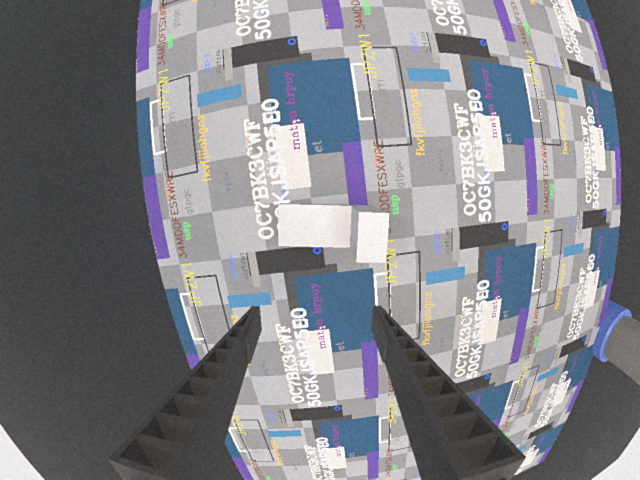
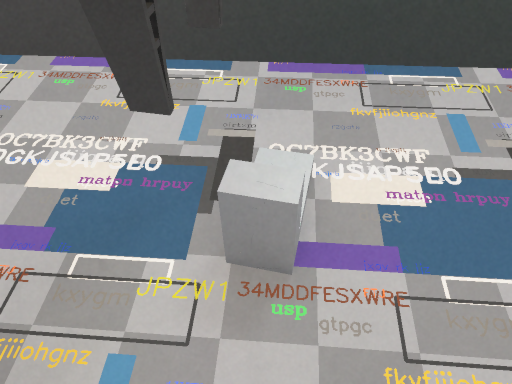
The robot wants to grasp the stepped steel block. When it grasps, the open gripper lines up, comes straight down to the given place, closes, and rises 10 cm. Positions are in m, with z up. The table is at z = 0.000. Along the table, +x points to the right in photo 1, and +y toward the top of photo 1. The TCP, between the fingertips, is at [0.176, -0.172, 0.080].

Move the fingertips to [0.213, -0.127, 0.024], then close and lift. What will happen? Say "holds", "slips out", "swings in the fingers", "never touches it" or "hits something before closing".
holds

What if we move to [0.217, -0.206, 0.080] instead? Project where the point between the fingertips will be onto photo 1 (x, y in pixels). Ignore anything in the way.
[379, 362]
